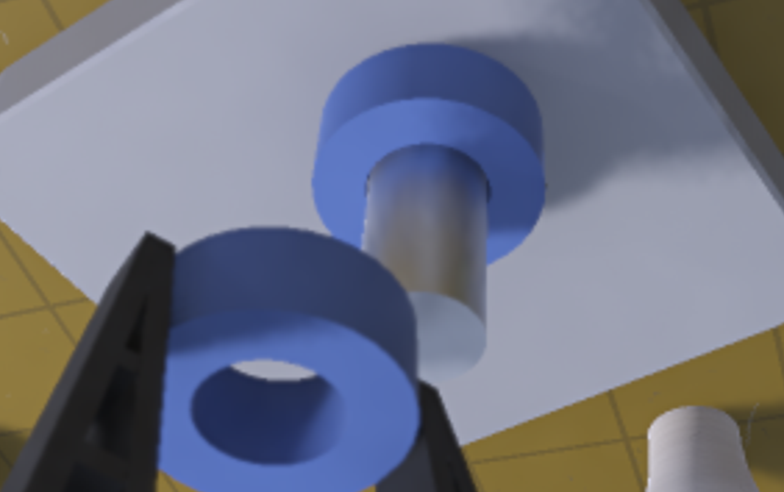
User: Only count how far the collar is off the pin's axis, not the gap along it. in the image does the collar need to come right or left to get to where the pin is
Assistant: right
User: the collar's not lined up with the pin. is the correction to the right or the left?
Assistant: to the right
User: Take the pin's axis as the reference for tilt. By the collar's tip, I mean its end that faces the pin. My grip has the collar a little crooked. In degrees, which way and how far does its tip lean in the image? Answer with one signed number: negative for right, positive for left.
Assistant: 2°
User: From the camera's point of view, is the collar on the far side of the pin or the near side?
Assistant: The near side
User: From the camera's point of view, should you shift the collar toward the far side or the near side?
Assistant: The far side
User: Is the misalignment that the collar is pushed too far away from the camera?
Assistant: No
